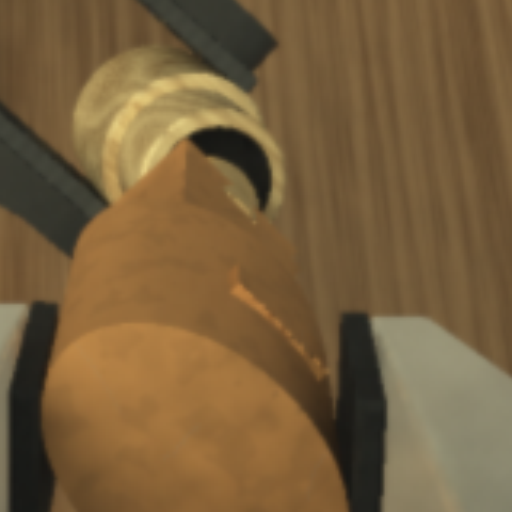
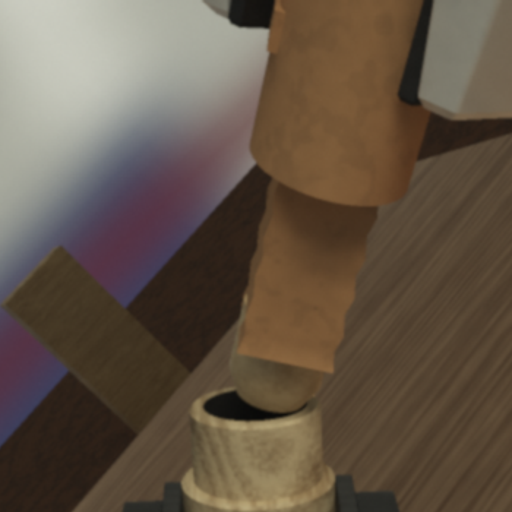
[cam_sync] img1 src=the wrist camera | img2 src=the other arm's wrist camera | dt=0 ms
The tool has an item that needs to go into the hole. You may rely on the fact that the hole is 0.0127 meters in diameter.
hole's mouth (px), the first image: [214, 185]
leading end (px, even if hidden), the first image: [202, 199]
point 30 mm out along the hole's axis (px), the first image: [323, 289]
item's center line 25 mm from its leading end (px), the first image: [199, 303]
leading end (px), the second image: [270, 393]
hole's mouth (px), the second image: [255, 404]
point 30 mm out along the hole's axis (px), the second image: [244, 148]
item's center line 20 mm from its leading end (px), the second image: [309, 238]
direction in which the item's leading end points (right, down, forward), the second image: [-0.22, 0.84, 0.50]
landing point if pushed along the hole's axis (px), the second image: [270, 405]
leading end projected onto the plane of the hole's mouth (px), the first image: [198, 195]

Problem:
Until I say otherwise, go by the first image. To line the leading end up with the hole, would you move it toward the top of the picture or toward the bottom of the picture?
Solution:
up

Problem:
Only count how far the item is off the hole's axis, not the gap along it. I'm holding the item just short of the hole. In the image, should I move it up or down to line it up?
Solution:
up

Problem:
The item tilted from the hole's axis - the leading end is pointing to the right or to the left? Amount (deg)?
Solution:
18.1° right

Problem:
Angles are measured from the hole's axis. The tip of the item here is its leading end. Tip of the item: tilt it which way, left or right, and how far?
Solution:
18.1° to the left

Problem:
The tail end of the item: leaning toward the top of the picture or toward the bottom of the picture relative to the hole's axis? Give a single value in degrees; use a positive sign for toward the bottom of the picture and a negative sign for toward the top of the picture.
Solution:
2.4

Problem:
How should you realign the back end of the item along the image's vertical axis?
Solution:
Tilt it up
